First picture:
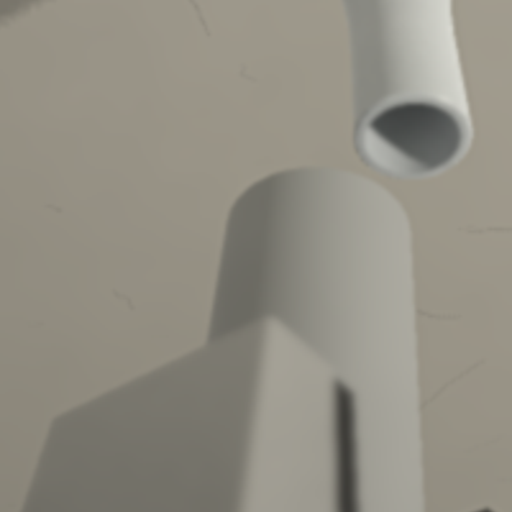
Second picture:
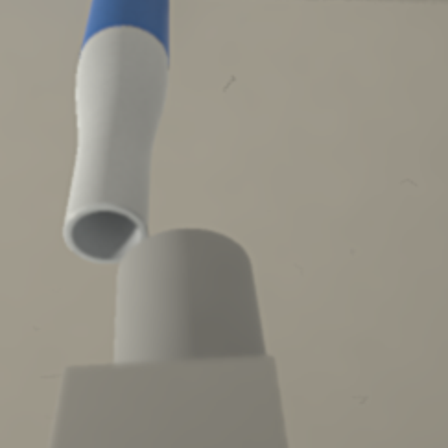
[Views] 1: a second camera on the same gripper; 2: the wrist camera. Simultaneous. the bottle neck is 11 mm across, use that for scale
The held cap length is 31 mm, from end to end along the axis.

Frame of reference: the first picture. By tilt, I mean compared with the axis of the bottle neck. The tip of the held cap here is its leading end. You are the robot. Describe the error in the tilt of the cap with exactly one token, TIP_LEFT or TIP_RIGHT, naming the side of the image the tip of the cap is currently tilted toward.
TIP_RIGHT

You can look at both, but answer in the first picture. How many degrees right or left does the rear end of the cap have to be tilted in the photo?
2.4° right.

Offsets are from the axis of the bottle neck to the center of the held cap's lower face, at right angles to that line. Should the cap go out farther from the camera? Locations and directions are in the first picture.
No

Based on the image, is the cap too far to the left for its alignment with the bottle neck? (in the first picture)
Yes

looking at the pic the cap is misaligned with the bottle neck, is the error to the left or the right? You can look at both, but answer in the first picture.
to the left
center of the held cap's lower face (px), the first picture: (318, 231)
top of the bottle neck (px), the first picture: (412, 138)
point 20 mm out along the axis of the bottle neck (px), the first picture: (435, 332)
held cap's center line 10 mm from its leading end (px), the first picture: (312, 331)
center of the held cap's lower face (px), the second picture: (184, 273)
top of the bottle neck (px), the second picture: (105, 235)
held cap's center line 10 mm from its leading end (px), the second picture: (189, 347)
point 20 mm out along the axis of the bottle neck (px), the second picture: (90, 378)
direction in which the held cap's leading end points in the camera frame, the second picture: [-0.06, -0.53, 0.84]
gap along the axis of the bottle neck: 6.2 mm
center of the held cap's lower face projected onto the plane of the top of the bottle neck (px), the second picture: (184, 235)
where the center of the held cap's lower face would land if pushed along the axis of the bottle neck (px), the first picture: (318, 179)

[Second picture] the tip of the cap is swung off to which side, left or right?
left

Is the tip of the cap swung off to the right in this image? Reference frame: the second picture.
No.
